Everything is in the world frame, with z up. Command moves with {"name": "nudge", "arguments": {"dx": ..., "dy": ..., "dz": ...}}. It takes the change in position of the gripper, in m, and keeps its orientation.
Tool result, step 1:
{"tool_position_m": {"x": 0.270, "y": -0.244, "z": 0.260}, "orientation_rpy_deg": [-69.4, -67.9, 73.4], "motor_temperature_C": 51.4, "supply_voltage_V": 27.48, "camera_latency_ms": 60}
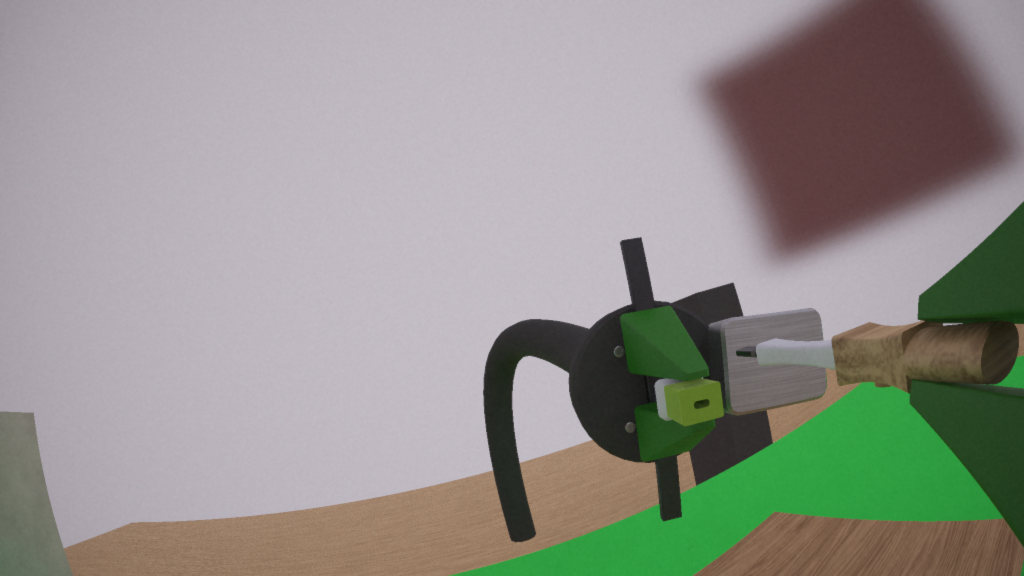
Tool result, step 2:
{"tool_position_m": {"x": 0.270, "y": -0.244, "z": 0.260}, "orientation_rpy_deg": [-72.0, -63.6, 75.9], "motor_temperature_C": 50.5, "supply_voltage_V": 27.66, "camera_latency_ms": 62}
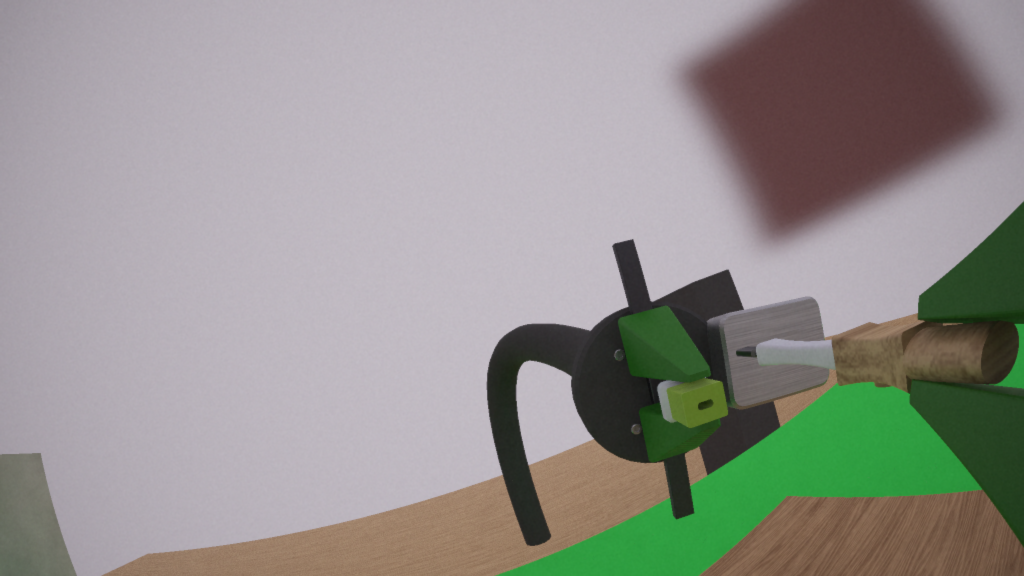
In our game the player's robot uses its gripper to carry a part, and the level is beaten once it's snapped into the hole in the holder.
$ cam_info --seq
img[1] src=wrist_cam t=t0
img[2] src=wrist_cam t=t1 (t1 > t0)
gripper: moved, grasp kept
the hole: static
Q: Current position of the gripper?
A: {"x": 0.270, "y": -0.244, "z": 0.260}
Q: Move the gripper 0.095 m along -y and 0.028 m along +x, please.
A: {"name": "nudge", "arguments": {"dx": 0.028, "dy": -0.095, "dz": 0.000}}
